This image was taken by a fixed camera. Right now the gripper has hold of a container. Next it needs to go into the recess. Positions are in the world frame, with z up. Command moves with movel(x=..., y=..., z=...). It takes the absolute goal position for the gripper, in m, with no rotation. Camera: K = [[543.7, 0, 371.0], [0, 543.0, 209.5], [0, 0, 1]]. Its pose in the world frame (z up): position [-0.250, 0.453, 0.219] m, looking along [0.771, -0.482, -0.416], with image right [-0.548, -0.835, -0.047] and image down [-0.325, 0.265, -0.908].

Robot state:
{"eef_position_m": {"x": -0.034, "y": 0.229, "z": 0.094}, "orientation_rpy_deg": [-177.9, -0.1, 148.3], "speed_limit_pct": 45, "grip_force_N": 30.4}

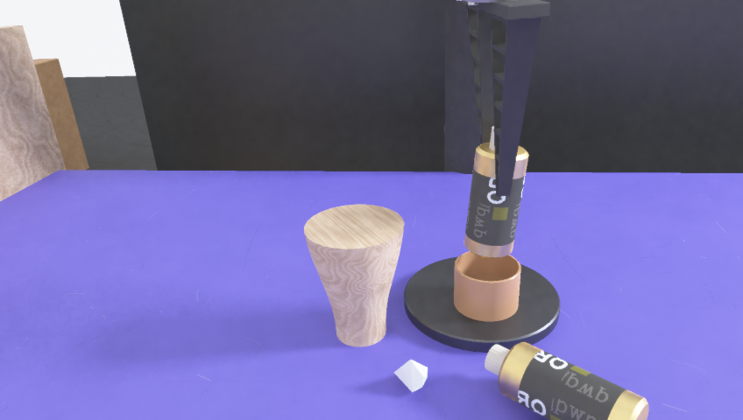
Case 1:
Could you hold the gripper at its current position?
movel(x=-0.034, y=0.229, z=0.094)
